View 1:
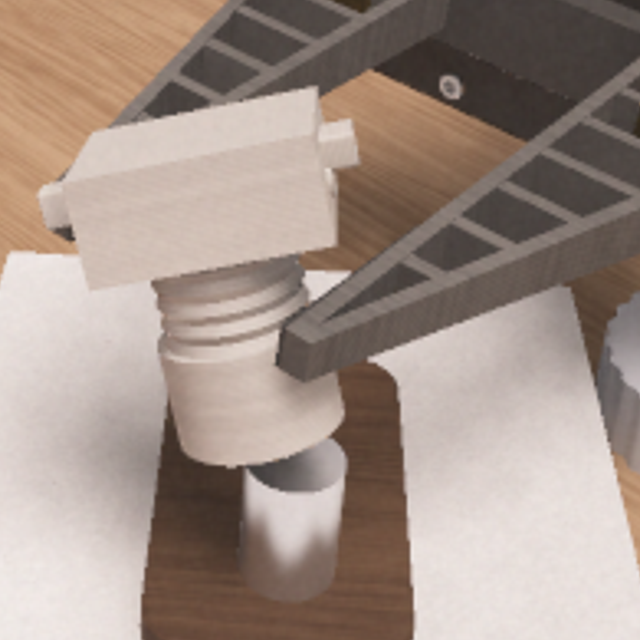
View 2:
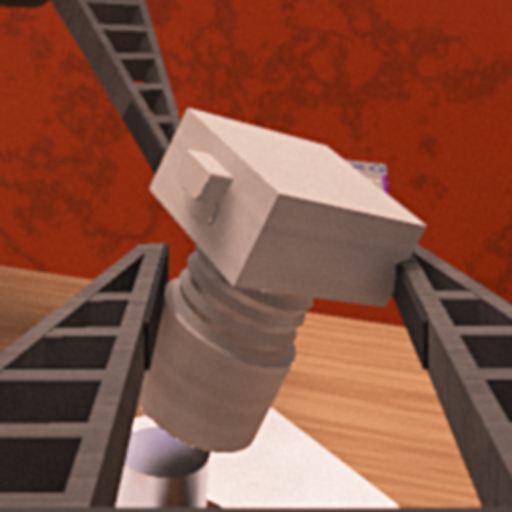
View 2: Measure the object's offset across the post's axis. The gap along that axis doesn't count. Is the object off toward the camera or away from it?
away
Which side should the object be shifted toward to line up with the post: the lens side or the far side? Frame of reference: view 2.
the lens side
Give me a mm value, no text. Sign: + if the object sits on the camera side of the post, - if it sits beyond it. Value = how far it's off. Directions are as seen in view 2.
-3.6
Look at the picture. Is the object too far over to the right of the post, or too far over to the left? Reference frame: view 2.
right
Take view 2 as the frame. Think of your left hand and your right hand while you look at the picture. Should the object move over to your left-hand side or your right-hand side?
It should move over to the left-hand side.
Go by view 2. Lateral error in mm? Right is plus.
3.4 mm
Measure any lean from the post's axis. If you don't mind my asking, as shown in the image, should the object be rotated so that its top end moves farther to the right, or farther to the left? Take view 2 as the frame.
Its top end should move 20.8° farther to the left.
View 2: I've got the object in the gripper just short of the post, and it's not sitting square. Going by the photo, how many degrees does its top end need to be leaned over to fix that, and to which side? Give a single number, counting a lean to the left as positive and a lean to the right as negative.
20.8°
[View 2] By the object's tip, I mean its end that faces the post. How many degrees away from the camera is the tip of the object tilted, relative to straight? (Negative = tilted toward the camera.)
3.1°
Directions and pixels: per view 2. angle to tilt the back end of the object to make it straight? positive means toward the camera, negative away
-3.1°
